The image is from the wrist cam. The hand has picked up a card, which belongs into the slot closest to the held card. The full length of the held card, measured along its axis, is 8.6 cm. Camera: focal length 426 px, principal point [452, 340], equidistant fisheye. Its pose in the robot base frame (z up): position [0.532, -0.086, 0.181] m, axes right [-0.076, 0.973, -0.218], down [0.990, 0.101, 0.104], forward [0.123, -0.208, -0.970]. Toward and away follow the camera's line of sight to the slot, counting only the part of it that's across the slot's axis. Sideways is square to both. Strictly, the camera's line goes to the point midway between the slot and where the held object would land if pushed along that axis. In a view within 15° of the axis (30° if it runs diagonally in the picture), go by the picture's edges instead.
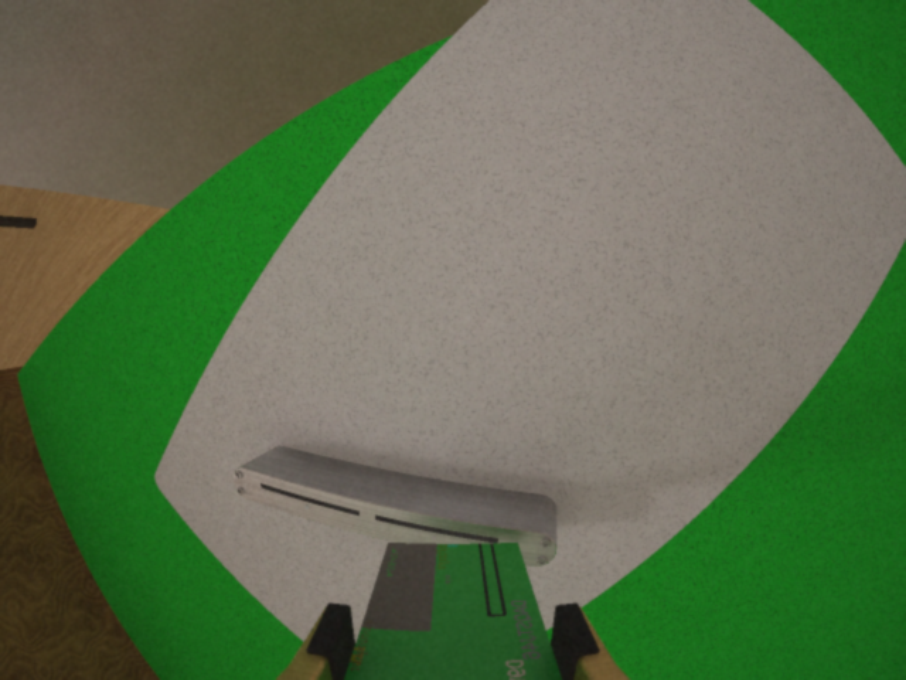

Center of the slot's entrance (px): [434, 530]
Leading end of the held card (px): [452, 544]
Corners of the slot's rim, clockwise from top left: [374, 514], [498, 538], [497, 543], [374, 519]
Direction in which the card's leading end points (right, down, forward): [0.00, 0.00, 1.00]
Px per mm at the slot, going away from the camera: 1.8
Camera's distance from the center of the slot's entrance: 19.2 cm
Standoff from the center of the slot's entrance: 8.4 mm
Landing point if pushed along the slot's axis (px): [457, 534]
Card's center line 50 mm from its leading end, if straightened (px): [418, 623]
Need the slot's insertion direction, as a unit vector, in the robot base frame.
[0.00, 0.00, -1.00]
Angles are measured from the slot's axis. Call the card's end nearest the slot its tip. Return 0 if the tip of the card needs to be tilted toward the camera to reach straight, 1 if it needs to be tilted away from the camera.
0
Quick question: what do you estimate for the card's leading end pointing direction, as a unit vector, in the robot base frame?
[0.12, -0.21, -0.97]
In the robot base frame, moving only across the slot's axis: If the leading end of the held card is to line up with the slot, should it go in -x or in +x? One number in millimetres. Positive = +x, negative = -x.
0.0
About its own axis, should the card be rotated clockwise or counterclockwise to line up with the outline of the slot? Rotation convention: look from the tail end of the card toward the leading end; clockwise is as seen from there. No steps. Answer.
Clockwise
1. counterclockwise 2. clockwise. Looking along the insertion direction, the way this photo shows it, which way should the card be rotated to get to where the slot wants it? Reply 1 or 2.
2
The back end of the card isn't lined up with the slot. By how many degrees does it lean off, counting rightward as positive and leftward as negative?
+9.5°
